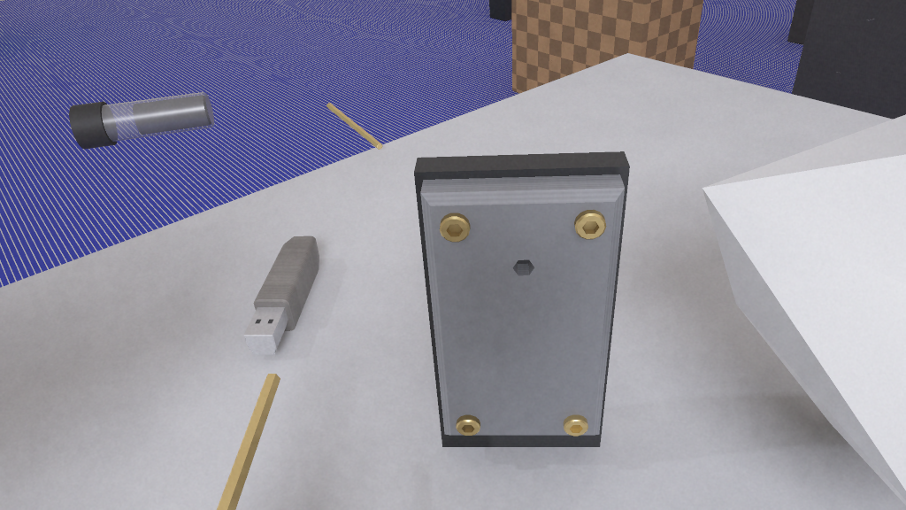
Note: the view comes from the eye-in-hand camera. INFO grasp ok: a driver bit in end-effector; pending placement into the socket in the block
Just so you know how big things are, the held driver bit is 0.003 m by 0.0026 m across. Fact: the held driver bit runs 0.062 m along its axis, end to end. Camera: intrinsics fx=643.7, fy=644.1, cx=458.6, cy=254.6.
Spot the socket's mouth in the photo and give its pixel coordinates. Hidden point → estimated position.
[523, 267]

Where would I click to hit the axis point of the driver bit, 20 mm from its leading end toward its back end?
[245, 454]

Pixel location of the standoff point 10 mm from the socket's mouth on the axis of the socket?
[525, 303]

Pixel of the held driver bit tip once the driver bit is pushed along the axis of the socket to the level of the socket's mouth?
[276, 370]

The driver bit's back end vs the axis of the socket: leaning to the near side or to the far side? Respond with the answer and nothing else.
Near side

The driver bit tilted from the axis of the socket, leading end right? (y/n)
No

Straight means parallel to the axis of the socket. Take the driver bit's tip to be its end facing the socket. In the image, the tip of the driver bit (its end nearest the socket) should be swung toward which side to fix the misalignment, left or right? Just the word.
right

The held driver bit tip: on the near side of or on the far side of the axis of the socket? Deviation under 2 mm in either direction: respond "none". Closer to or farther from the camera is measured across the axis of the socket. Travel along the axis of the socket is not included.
Far side

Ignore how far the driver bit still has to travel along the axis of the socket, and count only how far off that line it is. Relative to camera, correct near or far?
Near
